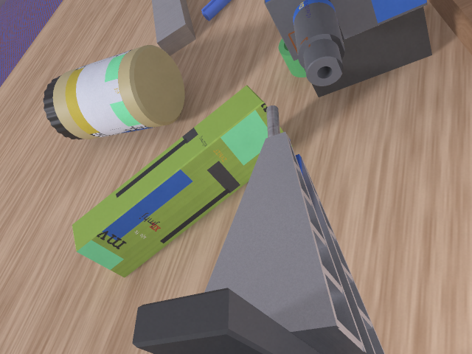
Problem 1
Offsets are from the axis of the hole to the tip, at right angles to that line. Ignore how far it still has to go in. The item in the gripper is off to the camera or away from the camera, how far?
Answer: Away from the camera, 1.3 mm.

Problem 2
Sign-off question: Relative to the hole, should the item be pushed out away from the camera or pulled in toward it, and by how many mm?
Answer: In toward the camera, 1.3 mm

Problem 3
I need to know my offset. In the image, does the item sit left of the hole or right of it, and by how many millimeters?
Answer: Left of it, 19.5 mm

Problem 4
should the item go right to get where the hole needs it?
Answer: yes
